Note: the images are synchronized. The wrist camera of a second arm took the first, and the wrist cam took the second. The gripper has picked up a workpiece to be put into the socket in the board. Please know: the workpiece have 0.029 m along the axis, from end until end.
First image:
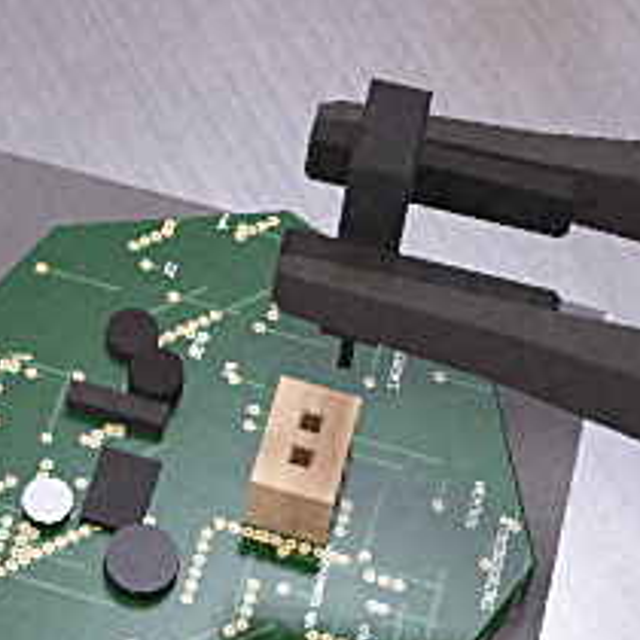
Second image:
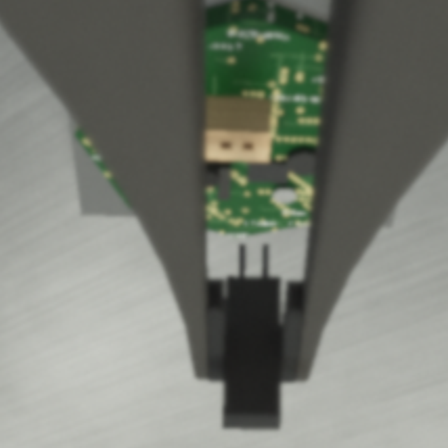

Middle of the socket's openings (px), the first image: (306, 438)
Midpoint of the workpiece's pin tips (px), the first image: (348, 344)
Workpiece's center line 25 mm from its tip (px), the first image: (385, 162)
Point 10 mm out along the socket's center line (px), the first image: (316, 379)
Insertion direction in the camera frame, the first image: [0.00, 0.65, 0.76]
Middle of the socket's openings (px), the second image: (237, 146)
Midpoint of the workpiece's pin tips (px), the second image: (254, 245)
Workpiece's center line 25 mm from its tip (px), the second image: (252, 394)
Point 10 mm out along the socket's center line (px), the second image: (235, 195)
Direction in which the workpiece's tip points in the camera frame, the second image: [0.01, -0.86, 0.51]
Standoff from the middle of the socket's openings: 0.0212 m
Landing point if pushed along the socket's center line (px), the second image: (255, 138)
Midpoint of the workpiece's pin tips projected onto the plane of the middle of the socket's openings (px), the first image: (324, 474)
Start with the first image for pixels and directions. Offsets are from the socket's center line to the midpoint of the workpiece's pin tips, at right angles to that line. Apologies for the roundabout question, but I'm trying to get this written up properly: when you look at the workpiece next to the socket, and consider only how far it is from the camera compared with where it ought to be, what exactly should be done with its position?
Move it farther from the camera
